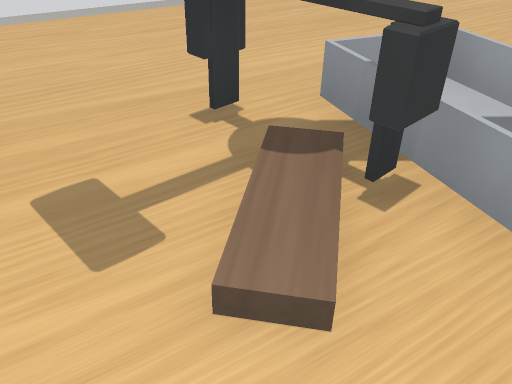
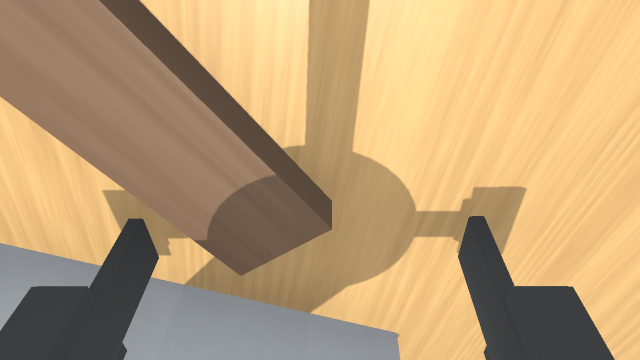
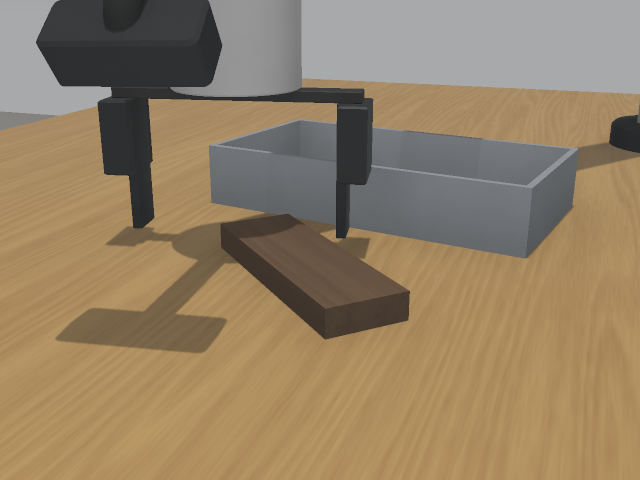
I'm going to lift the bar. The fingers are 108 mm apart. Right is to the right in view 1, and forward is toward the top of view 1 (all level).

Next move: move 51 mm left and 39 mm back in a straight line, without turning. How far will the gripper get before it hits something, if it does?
About 16 mm
